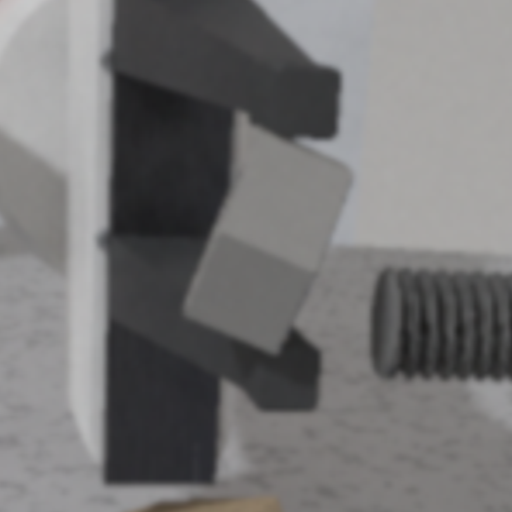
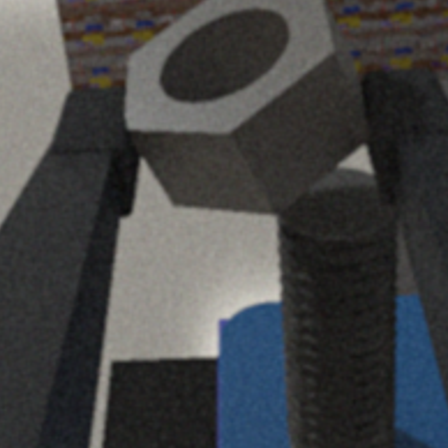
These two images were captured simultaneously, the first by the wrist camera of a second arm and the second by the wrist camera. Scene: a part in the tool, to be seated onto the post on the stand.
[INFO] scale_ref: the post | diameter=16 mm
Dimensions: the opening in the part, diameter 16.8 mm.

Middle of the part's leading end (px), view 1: (313, 259)
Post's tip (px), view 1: (380, 323)
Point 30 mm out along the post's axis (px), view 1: (165, 315)
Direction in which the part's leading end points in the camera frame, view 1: [0.92, 0.37, 0.16]
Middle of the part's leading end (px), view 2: (266, 135)
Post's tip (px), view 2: (336, 198)
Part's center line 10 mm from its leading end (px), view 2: (235, 76)
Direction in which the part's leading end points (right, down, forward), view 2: [0.43, 0.74, 0.52]
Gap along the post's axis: 10 mm
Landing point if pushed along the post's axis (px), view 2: (270, 201)
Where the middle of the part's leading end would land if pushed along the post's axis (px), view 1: (386, 262)

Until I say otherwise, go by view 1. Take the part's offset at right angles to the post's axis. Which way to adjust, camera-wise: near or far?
Far.

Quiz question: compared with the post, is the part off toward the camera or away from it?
Toward it

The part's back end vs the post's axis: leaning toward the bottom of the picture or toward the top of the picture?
Up
